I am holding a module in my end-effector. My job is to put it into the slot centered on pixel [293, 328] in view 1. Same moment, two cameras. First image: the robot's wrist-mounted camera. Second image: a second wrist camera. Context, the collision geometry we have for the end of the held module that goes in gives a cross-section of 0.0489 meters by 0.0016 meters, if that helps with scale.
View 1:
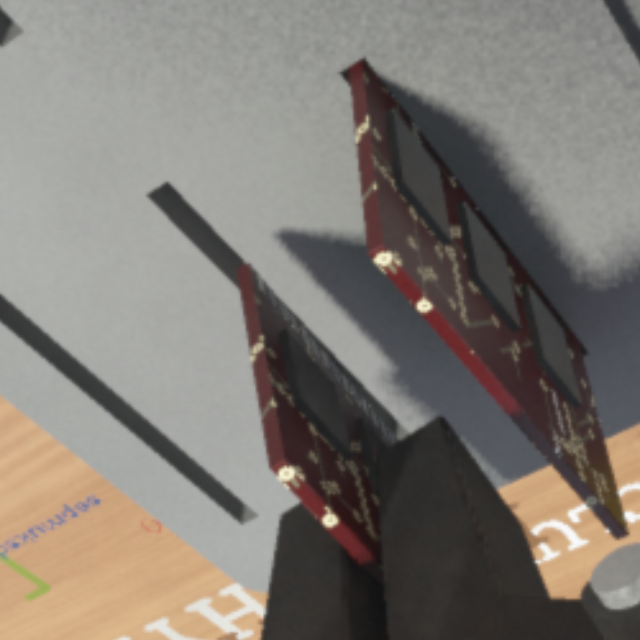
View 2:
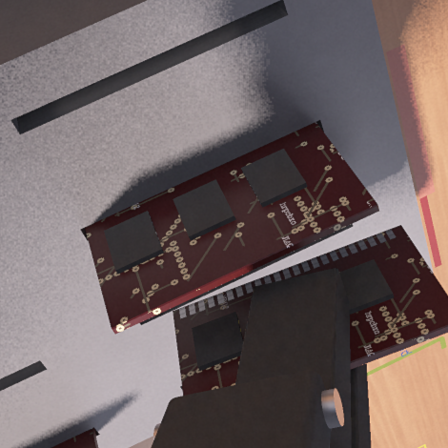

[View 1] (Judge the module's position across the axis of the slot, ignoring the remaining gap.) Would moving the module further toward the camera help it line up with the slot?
Yes

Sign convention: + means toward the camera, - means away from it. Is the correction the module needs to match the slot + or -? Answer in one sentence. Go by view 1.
The correction is +.

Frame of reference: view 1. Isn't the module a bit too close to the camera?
No

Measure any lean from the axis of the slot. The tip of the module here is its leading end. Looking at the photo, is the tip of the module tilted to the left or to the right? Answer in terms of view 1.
To the left.

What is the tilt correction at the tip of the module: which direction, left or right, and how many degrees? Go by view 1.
Right, 6°

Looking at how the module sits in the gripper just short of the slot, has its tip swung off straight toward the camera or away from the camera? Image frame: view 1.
Its tip has swung 10° away from the camera.

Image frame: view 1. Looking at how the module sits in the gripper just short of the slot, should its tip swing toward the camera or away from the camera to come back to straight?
Its tip should swing 10° toward the camera.

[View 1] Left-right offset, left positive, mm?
-8.1 mm

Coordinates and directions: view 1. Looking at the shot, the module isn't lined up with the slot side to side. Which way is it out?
Right

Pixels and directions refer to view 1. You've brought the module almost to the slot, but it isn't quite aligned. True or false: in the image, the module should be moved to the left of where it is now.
True
